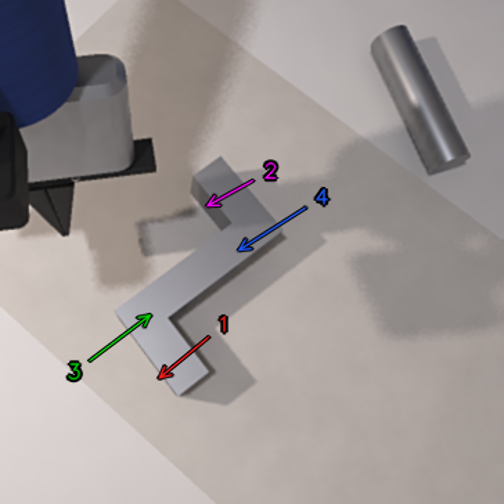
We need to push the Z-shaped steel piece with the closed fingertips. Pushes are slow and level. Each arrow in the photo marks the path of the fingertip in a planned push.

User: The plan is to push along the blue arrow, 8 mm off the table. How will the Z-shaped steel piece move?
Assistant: It slides along with almost no turn.
